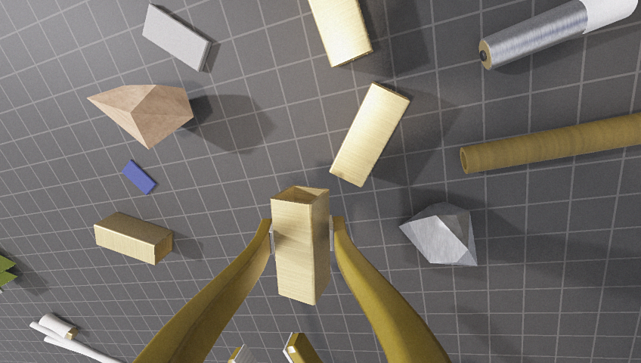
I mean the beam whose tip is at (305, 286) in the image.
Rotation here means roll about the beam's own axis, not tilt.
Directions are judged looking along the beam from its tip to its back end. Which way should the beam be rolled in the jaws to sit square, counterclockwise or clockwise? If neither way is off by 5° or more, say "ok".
clockwise

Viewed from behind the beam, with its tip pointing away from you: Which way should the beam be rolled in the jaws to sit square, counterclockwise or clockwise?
counterclockwise

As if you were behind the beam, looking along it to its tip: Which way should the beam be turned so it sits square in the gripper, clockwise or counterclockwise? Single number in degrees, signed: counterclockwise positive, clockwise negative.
+26
